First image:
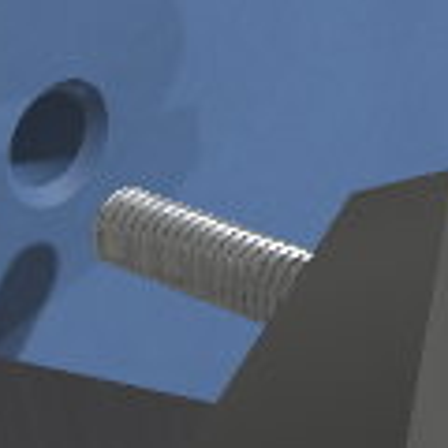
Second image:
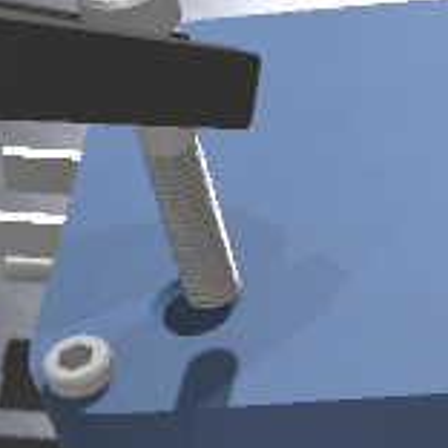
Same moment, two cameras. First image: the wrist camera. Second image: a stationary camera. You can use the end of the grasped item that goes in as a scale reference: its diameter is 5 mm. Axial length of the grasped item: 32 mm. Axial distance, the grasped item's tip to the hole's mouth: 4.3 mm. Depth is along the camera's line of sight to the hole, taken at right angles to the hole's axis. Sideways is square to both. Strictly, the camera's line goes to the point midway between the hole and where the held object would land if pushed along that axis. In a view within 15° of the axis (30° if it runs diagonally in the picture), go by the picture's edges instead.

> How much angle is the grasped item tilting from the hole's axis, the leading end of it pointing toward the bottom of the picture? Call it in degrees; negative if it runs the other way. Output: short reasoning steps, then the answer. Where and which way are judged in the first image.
Leading end at [118, 224]
10 mm back along its center line: [244, 271]
If it were straight, that would be at [241, 279]
The difference has a component of 8.0 px toward the top of the picture
At about 17.46 px/mm, that's 8.0 / 17.46 = 0.5 mm
Its rear end leans asin(0.5 / 10) = 3° that way, so its leading end points toward the bottom of the picture
So: +3

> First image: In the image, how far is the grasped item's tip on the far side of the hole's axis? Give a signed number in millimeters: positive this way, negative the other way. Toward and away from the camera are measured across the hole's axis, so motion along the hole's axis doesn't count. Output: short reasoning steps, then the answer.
The first image: leading end at [118, 224], hole at [59, 143]
The second image: leading end at [212, 291], hole at [194, 304]
Let g be the gap along the axis, d the offset away from the first image's camera, and s the offset downward in the first image
s ≈ 3.1 mm
In the first image it looks 5.3 mm out along the axis: 0.75 g + 0.66 d - 0.01 s = 5.3
In the second image it looks 1.9 mm across the axis (right is positive): 0.93 d - 0.37 s = 1.9
Solving: g = 4.2 mm, d = 3.3 mm
So: +3.3

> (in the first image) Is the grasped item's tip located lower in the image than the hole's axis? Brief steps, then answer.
Leading end at [118, 224], hole at [59, 143]
Gap along the axis ≈ 4.3 mm
Pushed straight in, it lands at [68, 202]
Its miss has a component of 50.2 px toward the bottom of the picture
Scale that way ≈ 16.39 px/mm
Offset = 50.2 / 16.39 = 3.1 mm
So: yes

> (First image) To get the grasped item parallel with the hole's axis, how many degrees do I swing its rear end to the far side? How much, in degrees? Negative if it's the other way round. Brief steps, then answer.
Leading end at [118, 224]
10 mm back along its center line: [244, 271]
If it were straight, that would be at [241, 279]
The difference has a component of 0.1 px to the far side
At about 9.4 px/mm, that's 0.1 / 9.4 = 0.0 mm
Its rear end leans asin(0.0 / 10) = 0° that way
So: 0
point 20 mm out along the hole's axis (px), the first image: [312, 250]
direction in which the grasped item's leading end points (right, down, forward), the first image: [-0.85, -0.20, 0.49]
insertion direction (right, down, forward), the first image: [-0.83, -0.24, 0.50]
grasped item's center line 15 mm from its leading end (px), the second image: [172, 154]
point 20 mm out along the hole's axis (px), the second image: [138, 132]
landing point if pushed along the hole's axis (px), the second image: [223, 326]

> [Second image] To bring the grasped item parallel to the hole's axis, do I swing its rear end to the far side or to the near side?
near side
